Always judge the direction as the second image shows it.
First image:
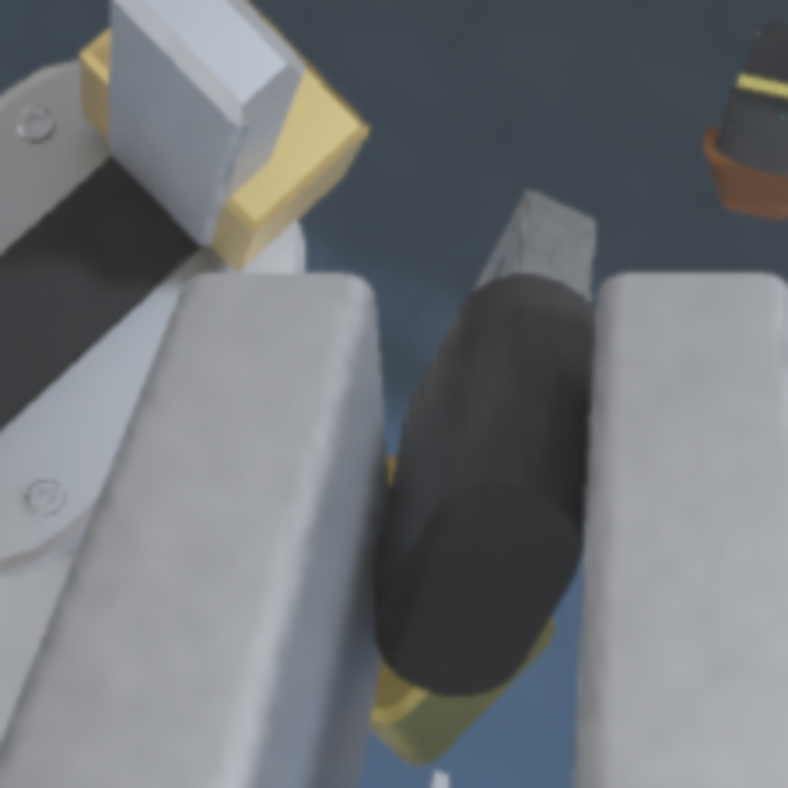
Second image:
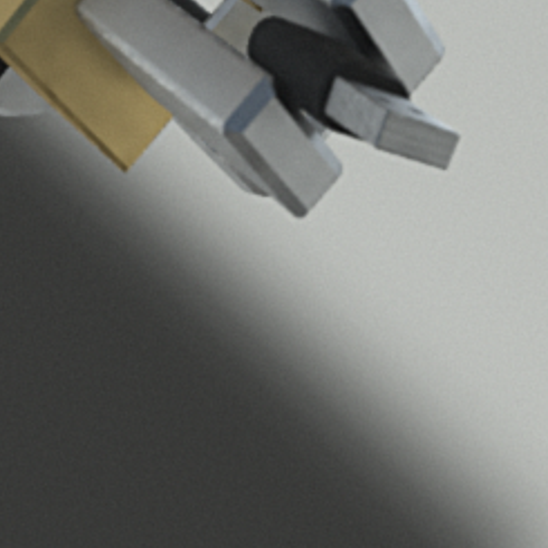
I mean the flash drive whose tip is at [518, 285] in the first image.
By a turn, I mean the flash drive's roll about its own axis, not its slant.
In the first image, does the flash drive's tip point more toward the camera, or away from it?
away
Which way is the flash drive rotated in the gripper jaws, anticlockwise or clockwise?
anticlockwise
